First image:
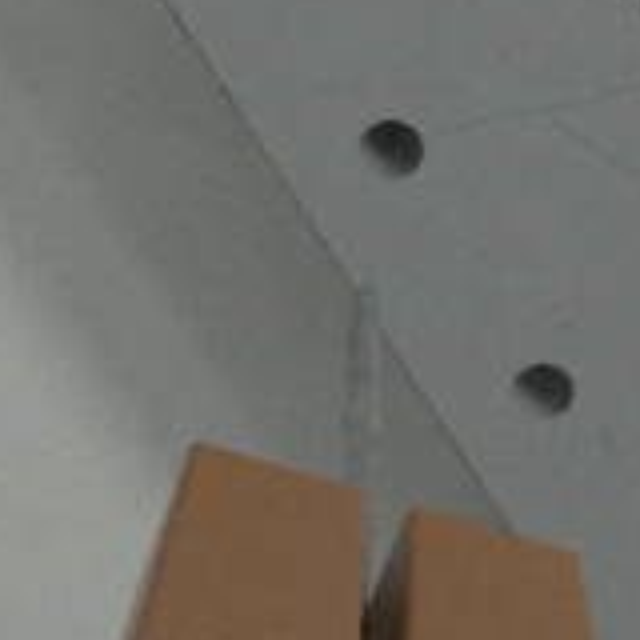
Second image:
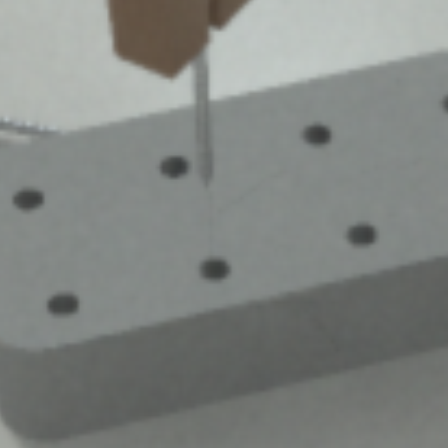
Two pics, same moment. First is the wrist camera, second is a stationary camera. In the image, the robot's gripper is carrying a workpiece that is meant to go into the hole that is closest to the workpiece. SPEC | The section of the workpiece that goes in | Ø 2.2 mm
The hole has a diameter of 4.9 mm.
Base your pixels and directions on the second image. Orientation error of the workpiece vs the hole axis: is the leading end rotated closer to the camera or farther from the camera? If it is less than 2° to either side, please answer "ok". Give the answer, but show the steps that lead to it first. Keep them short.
If it were straight, the workpiece would be seen about 46° from end-on
It's seen about 46° from end-on
Its tail end leans 46 - 46 = 0°
Answer: ok
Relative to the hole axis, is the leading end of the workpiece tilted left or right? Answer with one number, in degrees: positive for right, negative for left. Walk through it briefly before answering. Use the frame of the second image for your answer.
Leading end at (206, 188)
20 mm back along its center line: (201, 88)
If it were straight, that would be at (200, 89)
The difference has a component of 0.9 px right
At about 6.99 px/mm, that's 0.9 / 6.99 = 0.1 mm
Its tail end leans asin(0.1 / 20) = 0° that way
Answer: 0
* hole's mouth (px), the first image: (390, 149)
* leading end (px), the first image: (367, 282)
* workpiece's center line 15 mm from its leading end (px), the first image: (359, 418)
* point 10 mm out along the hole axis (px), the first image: (386, 219)
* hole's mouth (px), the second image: (214, 269)
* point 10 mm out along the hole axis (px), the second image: (211, 223)
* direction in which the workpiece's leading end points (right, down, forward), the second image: [0.00, 0.70, 0.71]
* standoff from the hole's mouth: 18.4 mm
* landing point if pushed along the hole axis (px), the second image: (212, 274)
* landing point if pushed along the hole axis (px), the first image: (377, 148)
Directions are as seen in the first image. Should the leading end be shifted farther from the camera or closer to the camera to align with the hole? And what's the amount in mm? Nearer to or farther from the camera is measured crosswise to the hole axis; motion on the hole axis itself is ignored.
0.0 mm
